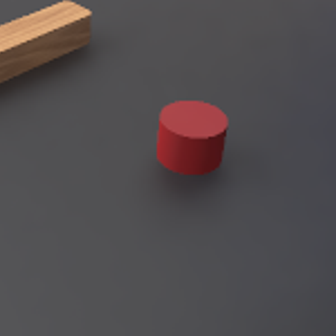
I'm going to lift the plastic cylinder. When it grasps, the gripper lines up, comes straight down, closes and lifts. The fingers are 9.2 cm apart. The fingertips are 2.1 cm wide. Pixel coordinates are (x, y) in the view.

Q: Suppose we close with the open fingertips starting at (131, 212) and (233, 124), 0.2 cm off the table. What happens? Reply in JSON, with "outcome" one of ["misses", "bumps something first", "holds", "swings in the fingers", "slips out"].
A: {"outcome": "holds"}
